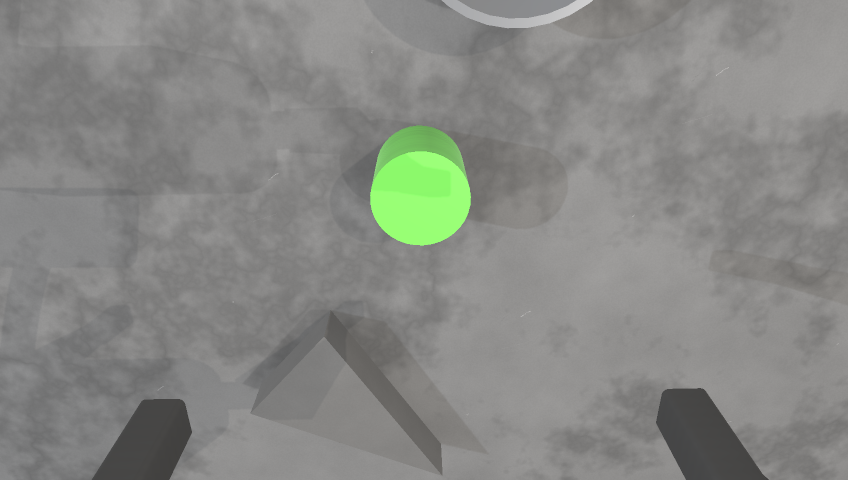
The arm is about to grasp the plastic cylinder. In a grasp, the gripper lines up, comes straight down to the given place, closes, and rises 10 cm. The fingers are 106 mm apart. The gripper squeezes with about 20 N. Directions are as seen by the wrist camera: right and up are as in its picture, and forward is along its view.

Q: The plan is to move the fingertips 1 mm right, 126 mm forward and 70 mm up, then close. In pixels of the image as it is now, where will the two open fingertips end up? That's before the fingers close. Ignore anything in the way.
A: (307, 171) and (545, 167)

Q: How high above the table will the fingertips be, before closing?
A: 23 mm

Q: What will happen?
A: It's held firmly, and lifts cleanly.

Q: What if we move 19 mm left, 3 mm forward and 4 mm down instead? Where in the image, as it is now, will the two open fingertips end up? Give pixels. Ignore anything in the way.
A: (110, 427) and (569, 418)

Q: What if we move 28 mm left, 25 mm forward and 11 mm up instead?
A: (121, 347) and (516, 339)

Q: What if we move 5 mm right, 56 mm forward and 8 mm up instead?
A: (275, 337) and (603, 330)

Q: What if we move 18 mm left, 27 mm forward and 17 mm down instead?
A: (162, 448) and (550, 440)
